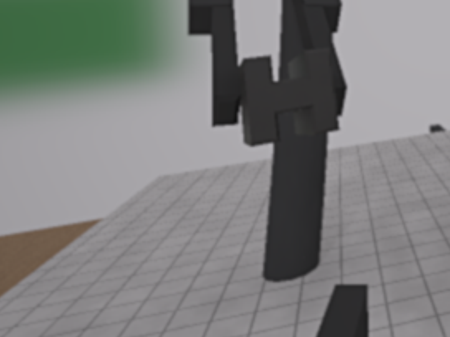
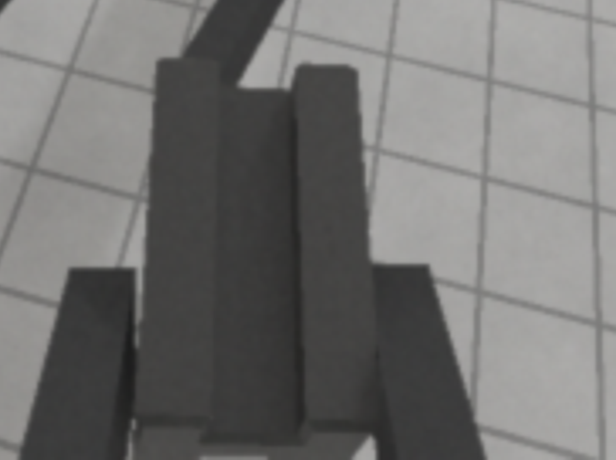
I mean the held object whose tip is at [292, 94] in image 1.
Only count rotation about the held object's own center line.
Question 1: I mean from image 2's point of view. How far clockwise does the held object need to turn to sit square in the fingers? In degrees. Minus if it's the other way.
-5
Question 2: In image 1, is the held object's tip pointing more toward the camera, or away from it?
Toward
